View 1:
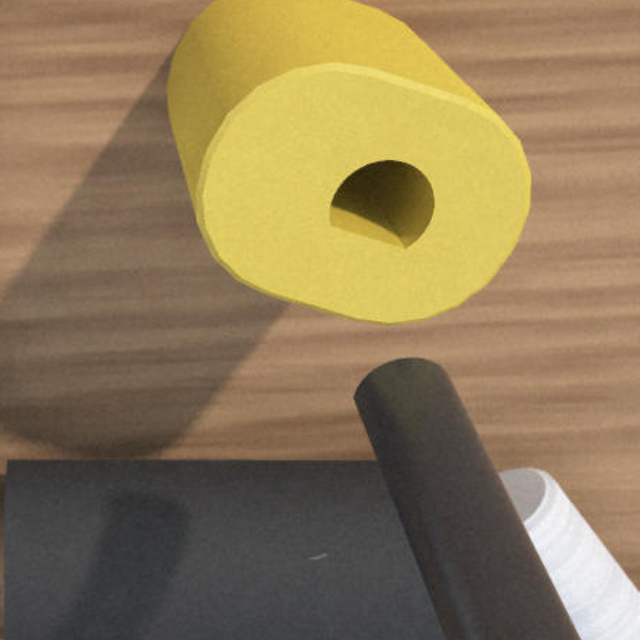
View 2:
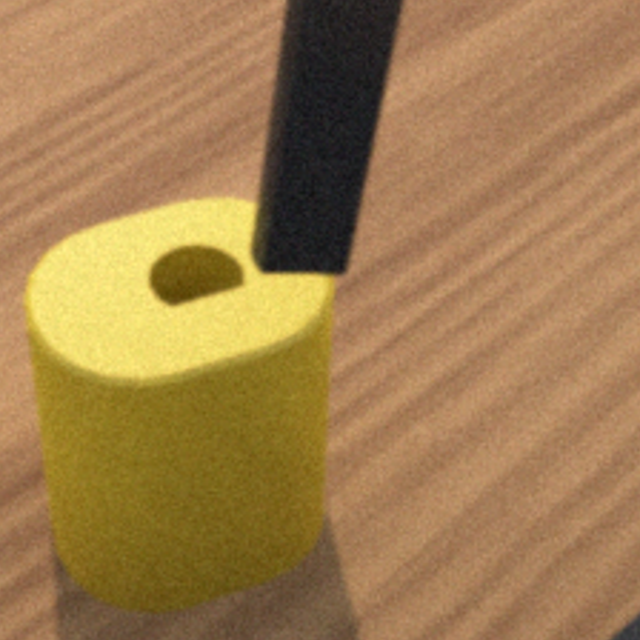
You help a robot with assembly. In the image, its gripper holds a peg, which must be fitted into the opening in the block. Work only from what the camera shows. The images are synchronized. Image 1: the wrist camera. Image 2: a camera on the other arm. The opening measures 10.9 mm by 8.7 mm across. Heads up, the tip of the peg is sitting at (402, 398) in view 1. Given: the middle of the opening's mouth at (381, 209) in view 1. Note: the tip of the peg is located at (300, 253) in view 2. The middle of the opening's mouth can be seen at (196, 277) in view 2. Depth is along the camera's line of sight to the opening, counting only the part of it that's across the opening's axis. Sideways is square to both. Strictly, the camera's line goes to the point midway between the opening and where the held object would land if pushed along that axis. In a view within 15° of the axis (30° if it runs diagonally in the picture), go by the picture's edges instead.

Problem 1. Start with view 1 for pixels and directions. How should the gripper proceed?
Swing the peg's back end 6 deg closer to the camera, pivoting on its leading end. Twist it 18 deg counterclockwise, as seen from its back end. Move the peg 7.1 mm right and 13.4 mm closer to the camera. Then push it straight in.
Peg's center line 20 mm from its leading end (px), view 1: (458, 525)
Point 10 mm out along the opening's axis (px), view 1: (403, 245)
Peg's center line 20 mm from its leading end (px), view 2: (326, 104)
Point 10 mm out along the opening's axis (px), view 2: (194, 211)
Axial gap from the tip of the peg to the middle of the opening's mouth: 13.9 mm
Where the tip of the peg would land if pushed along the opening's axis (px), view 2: (297, 349)
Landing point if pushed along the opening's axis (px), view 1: (373, 338)
